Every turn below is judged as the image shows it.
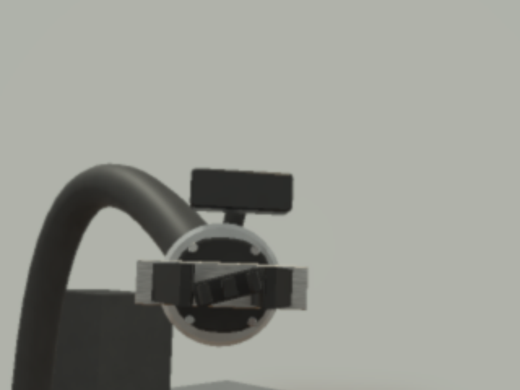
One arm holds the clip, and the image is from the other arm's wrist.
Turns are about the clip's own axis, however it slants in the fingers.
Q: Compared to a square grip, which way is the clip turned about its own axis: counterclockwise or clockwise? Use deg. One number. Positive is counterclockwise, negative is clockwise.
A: +16
